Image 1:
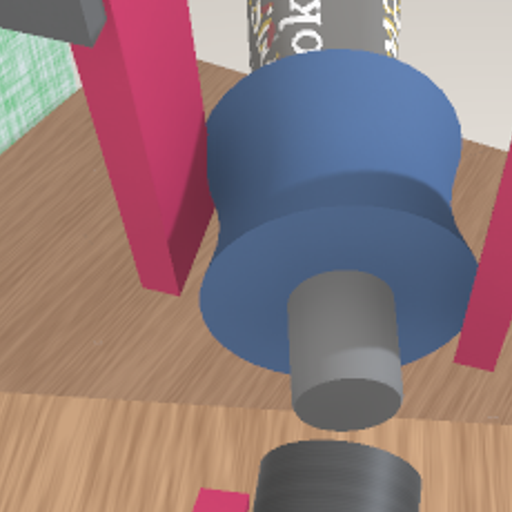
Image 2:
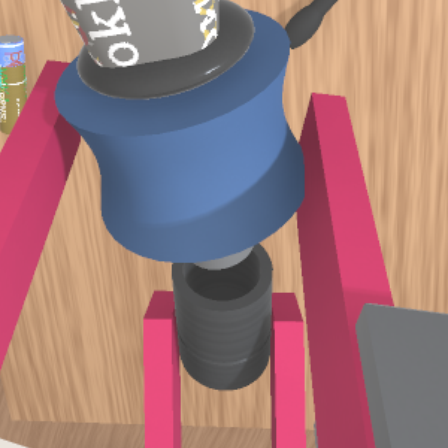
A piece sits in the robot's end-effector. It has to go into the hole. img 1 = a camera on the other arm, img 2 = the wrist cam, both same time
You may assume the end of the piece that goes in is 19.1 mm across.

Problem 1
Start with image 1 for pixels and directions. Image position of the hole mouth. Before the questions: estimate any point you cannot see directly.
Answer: (340, 477)
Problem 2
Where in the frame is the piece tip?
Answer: (347, 406)
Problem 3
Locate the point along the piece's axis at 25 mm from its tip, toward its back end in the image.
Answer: (339, 284)
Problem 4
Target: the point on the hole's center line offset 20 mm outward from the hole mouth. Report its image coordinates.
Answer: (353, 374)
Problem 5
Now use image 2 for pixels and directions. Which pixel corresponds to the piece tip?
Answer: (219, 241)
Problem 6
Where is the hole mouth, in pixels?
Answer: (221, 268)
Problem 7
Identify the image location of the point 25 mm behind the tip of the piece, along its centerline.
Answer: (198, 166)
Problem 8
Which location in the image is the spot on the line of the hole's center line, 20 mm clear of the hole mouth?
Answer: (219, 214)
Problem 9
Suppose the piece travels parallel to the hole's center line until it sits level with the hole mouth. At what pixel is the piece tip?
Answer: (220, 274)
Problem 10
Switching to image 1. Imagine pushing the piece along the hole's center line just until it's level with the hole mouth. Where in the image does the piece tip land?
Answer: (339, 472)
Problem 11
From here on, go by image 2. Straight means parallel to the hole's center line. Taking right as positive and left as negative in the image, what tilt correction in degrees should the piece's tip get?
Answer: -10°
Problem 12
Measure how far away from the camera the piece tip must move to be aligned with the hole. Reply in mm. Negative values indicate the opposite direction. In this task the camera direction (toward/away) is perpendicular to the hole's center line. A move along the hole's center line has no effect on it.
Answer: +2.0
